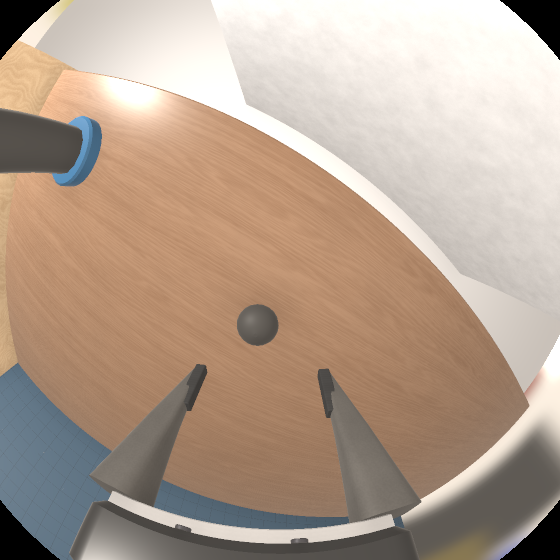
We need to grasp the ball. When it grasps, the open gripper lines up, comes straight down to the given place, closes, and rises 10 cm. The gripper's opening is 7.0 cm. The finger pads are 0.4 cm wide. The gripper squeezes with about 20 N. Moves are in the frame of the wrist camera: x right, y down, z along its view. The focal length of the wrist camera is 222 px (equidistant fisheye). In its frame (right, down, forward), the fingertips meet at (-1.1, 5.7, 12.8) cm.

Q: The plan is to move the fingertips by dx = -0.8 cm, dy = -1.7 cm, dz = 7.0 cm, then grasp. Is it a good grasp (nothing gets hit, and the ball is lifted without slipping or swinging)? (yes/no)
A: yes
